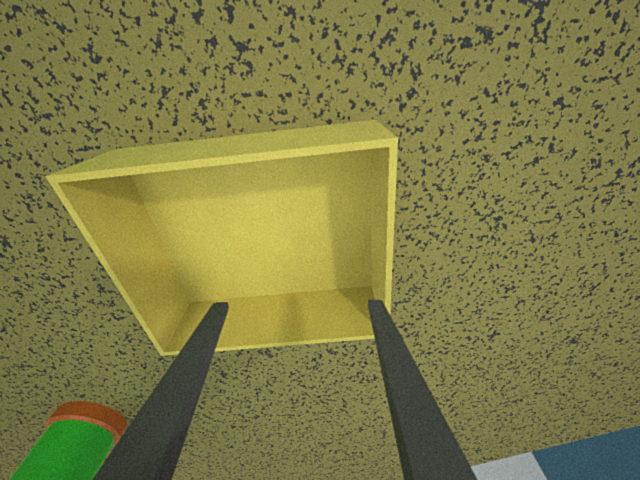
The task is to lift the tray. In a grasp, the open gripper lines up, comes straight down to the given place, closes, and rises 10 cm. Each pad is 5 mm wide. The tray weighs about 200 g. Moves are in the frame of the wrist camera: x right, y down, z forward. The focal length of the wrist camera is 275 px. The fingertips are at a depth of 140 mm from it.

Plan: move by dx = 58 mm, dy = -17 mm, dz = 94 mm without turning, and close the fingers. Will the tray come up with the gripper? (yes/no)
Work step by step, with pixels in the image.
Open fingertips: (333, 258) and (416, 257)
Their height above the table: 10 mm
Way in: clear.
The fingers overlap it by 48 mm from their tips.
Width at the pads: 4 mm
Once gripped, the pads press on it head-on.
Weight: about 200 g
Center of mass: (261, 241), 96 mm horizontally from the middle of where it's gripped
The pads can hold that.
Answer: yes

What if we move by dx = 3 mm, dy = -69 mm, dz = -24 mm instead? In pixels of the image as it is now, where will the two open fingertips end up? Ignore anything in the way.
(215, 153) and (384, 151)

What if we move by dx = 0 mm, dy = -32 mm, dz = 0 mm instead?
(228, 240) and (367, 239)

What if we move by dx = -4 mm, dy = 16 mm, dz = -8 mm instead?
(215, 341) and (362, 338)

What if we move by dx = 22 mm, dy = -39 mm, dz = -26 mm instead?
(261, 224) and (432, 222)
